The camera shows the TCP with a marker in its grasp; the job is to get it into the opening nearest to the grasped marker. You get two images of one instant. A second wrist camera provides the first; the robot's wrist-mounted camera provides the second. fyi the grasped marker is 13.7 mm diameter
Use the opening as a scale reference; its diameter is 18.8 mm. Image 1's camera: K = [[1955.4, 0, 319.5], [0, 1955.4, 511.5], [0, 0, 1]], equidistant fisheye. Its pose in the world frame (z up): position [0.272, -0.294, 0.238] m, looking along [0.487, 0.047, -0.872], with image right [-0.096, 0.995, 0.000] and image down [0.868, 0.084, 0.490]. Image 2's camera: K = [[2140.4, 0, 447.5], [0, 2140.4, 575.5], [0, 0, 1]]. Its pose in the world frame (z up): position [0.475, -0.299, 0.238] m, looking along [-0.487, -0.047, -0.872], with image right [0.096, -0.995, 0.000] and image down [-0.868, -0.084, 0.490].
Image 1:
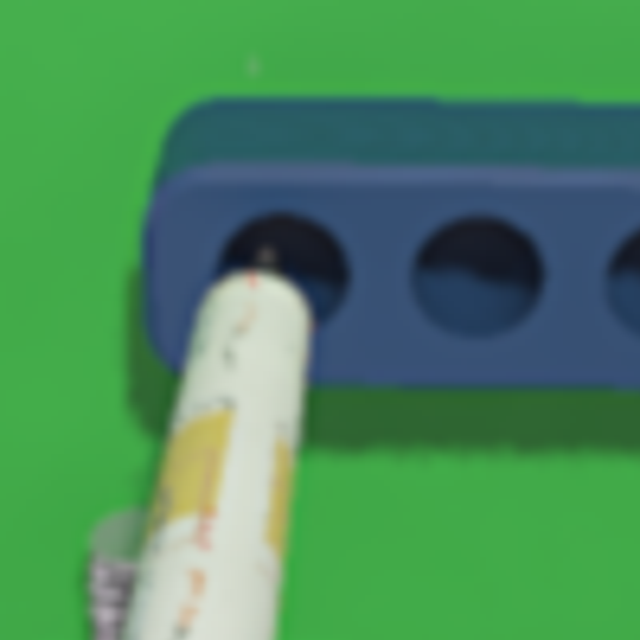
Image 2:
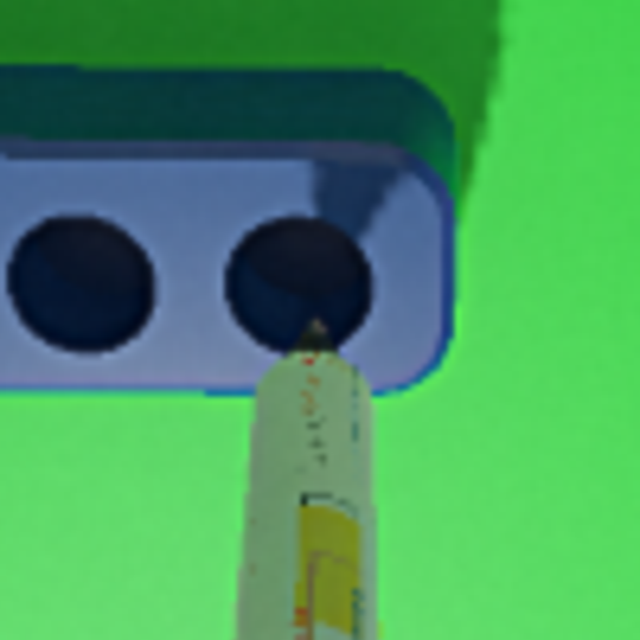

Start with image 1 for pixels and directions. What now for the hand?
Swing the marker's tail end 2.4° to the right, pivoting on its leading end. Shift the marker 2.3 mm to the right and 3.8 mm further from the camera. Then slide it straight in.
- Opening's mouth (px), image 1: (282, 275)
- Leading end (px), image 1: (267, 255)
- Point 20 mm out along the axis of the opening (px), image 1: (280, 334)
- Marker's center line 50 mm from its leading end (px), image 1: (237, 421)
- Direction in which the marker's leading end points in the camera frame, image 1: [0.04, -0.49, 0.87]
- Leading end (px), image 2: (315, 325)
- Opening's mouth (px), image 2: (299, 287)
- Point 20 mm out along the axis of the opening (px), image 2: (288, 351)
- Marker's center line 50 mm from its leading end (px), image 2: (309, 513)
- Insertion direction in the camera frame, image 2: [0.00, -0.49, 0.87]
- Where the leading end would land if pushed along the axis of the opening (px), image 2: (316, 317)
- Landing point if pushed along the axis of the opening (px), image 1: (267, 248)

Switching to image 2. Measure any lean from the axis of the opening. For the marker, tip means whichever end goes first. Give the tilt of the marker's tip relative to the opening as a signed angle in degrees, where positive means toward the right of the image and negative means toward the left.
-2.4°

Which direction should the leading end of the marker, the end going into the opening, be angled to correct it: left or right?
right
